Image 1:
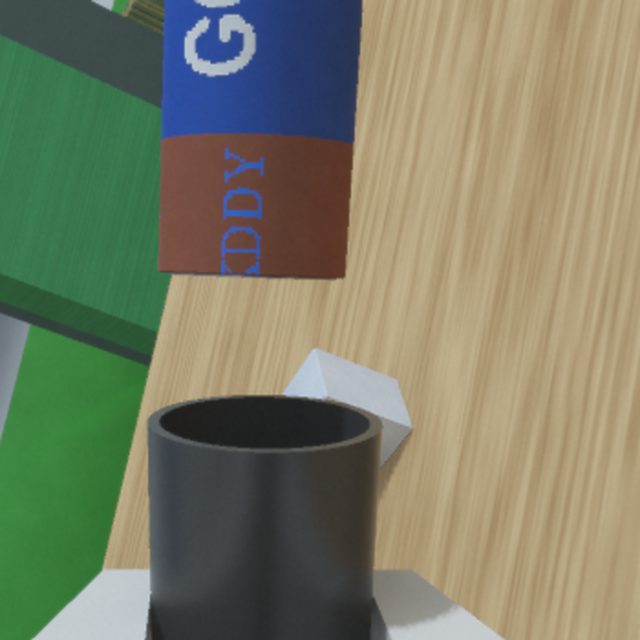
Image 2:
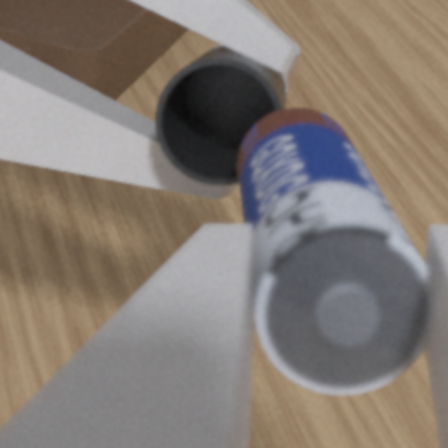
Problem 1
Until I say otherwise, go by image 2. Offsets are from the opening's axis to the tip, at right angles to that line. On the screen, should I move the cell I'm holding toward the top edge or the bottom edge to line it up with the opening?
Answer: top
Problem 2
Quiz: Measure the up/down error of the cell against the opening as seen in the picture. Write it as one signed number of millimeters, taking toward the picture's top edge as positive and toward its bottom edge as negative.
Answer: -6 mm
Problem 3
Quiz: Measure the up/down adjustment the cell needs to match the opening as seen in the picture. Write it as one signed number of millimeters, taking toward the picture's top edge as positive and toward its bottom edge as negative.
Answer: +6 mm
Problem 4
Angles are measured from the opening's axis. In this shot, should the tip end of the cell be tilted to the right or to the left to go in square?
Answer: It should be tilted to the right.
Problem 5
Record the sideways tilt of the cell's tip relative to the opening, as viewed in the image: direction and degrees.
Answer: Left, 5°
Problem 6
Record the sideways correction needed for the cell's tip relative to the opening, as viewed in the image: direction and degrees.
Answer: Right, 5°
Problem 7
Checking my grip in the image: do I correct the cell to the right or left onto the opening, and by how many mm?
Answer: Left, 15 mm
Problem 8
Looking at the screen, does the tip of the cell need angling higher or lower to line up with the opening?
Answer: Lower
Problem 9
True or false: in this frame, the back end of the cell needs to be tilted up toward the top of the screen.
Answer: True
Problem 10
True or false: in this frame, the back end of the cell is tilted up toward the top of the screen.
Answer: False
